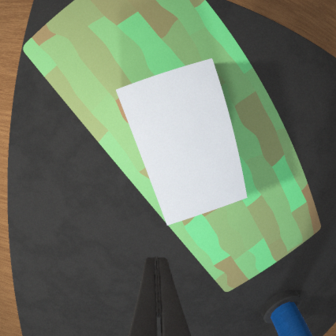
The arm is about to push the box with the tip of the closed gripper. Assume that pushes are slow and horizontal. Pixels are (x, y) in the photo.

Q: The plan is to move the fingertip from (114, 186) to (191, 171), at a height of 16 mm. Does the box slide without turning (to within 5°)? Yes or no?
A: No
